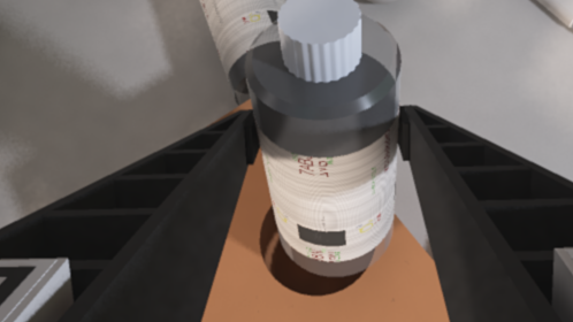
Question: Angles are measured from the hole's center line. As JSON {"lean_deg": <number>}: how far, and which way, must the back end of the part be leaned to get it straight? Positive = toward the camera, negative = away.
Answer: {"lean_deg": 10}
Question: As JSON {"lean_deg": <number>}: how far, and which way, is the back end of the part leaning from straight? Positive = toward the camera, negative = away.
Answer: {"lean_deg": -10}
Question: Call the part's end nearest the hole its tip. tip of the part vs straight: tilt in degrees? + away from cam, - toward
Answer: -10°
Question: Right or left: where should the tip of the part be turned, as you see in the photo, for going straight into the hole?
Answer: right
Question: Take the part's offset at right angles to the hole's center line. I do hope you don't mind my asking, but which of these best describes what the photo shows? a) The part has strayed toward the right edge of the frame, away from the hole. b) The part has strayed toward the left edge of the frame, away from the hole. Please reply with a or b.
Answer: a
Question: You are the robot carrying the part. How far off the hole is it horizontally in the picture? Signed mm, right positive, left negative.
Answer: +6.6 mm
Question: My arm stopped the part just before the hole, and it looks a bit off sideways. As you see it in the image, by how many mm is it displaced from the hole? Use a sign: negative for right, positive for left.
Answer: -6.6 mm
